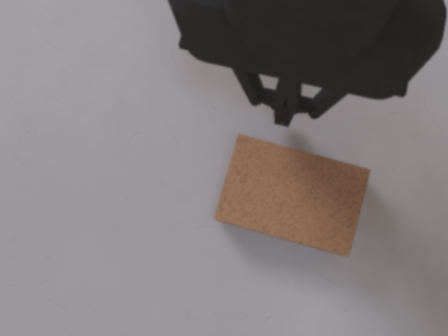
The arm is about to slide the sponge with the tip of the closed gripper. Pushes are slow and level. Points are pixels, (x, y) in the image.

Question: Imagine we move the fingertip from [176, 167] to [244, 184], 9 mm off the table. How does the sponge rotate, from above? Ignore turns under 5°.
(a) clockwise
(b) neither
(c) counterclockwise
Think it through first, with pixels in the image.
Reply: In the image, it goes mostly right.
The center of mass is at [291, 195].
The push's line passes through the center of mass.
Pushing right, through the center of mass, slides it with almost no turn.
Answer: b
